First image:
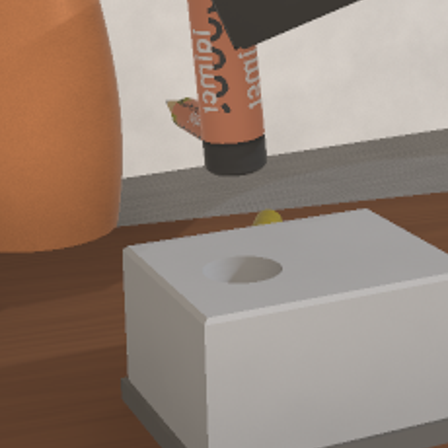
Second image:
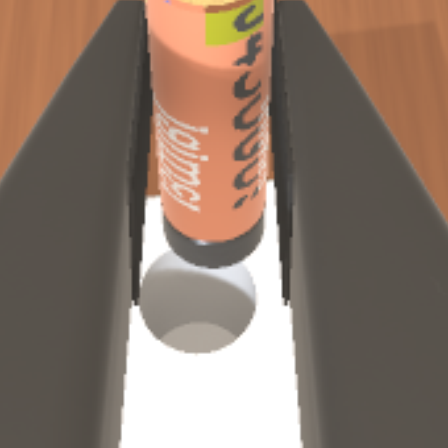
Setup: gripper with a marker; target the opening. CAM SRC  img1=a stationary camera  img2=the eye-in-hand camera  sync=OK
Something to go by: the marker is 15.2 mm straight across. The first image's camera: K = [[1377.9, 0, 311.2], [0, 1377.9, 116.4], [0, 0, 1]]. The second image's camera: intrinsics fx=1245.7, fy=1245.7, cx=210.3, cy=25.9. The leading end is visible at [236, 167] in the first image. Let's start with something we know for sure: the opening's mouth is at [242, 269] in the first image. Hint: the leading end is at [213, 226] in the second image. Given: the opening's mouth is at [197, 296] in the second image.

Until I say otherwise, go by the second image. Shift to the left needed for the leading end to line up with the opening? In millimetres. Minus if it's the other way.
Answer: 3

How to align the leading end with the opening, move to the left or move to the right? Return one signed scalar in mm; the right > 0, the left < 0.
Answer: -3

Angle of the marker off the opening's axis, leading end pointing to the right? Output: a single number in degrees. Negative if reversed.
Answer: 1
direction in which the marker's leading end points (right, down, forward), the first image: [0.08, 0.96, 0.26]
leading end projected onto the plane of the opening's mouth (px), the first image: [239, 265]
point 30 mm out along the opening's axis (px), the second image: [195, 212]
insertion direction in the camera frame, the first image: [0.01, 0.97, 0.23]
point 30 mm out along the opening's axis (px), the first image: [239, 151]

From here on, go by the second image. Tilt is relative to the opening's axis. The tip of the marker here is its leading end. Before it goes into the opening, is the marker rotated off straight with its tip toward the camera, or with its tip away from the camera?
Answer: It's rotated with its tip toward the camera.
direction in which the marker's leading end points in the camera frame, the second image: [0.01, 0.65, 0.76]
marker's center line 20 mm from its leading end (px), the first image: [228, 88]
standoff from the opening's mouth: 25 mm
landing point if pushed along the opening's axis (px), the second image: [213, 296]
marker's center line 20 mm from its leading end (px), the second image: [212, 150]
